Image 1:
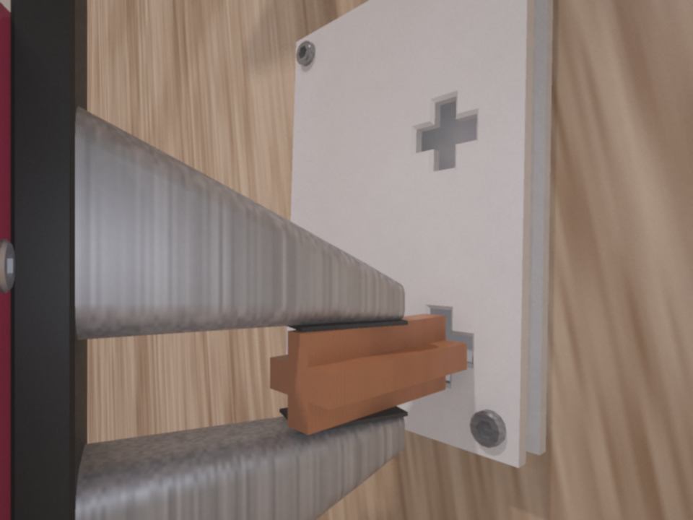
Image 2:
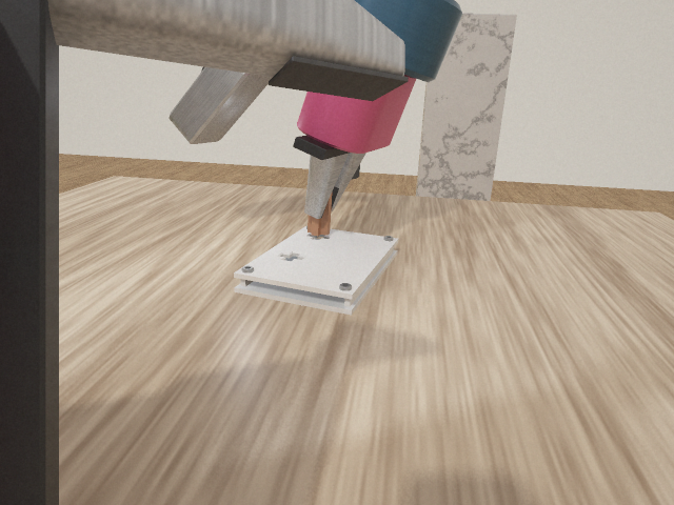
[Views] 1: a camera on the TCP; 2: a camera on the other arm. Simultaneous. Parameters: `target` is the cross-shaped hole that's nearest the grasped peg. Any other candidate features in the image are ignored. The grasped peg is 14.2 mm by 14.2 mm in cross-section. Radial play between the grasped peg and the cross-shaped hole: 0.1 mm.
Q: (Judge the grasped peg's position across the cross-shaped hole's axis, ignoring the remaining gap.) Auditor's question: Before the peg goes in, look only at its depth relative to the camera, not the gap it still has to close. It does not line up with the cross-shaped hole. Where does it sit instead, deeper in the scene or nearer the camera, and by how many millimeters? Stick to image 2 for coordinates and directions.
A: Deeper in the scene, 1.0 mm
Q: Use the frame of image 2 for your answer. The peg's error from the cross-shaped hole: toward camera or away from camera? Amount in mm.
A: Away from camera, 1.0 mm.
